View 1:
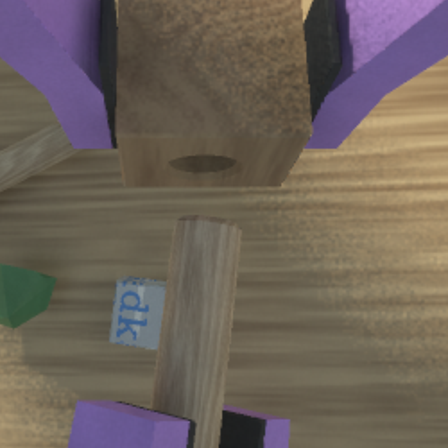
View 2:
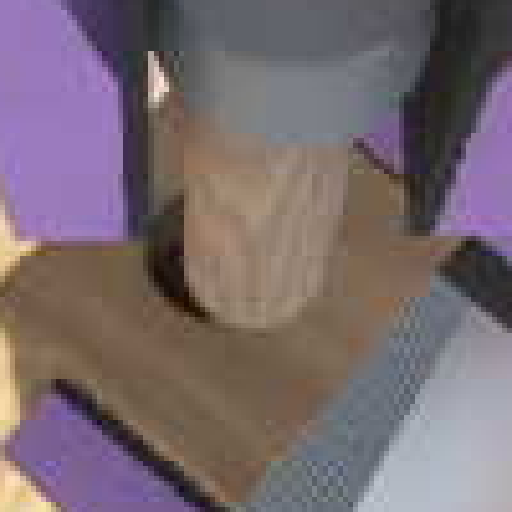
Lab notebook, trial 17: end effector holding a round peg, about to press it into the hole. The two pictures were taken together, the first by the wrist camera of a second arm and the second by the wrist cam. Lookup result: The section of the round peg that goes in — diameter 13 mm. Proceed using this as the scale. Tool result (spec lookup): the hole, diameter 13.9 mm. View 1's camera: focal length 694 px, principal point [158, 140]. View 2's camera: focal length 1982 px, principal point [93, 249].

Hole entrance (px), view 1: [202, 168]
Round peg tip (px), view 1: [209, 220]
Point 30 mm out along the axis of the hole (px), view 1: [206, 318]
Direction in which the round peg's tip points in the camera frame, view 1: [0.14, -0.96, 0.25]
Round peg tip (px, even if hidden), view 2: [252, 264]
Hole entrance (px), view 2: [214, 250]
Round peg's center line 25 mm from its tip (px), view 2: [267, 163]
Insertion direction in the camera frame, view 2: [0.04, 0.17, 0.98]
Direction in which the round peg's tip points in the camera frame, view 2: [0.03, 0.34, 0.94]
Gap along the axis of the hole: 12.1 mm
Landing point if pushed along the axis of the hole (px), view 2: [247, 284]
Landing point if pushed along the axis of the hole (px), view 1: [207, 160]
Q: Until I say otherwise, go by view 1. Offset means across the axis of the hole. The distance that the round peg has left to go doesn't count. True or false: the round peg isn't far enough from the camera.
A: True
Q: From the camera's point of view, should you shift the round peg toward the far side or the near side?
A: The far side
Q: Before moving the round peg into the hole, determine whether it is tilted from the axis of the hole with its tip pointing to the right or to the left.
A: Right
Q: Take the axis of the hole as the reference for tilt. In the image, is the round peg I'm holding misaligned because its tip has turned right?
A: Yes
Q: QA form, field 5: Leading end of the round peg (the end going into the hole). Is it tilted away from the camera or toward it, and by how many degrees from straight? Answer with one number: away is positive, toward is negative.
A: -5°
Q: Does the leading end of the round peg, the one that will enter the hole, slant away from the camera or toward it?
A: toward
